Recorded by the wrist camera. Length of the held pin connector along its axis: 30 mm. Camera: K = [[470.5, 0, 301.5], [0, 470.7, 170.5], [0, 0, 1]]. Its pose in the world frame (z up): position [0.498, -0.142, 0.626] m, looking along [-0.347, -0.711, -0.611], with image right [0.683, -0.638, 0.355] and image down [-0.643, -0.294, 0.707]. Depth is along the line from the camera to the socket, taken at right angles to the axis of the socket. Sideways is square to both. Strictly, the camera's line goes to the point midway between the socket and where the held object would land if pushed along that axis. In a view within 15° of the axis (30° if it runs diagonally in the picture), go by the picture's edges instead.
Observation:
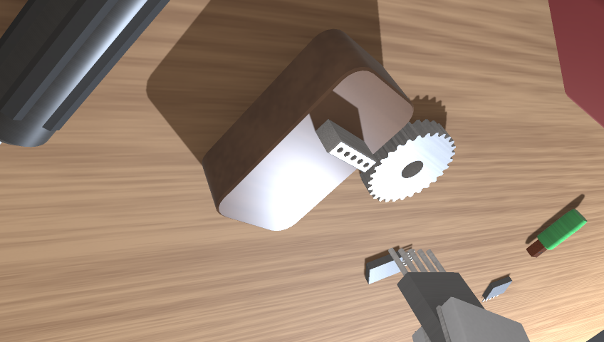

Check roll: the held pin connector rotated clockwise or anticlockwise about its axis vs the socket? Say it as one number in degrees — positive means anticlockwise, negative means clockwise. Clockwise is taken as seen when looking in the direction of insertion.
+16
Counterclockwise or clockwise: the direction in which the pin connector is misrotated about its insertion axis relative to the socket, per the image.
counterclockwise
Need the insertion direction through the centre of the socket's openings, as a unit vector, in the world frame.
[0.00, 0.00, -1.00]
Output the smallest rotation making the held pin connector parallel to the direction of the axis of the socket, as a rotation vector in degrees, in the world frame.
[3, -3, 0]
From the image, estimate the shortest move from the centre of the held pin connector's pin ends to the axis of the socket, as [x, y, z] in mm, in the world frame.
[0.0, -0.1, 0.0]
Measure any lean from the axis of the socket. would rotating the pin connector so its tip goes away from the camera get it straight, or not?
no
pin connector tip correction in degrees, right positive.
2
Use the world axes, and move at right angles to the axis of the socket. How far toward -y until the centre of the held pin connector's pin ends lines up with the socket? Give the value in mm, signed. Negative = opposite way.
+0.1
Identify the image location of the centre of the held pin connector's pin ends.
(410, 250)
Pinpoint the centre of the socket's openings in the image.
(353, 157)
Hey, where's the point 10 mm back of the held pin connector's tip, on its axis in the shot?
(431, 282)
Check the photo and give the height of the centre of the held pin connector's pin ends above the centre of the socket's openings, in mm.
34.1
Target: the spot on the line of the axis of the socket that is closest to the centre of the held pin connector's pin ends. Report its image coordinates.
(410, 250)
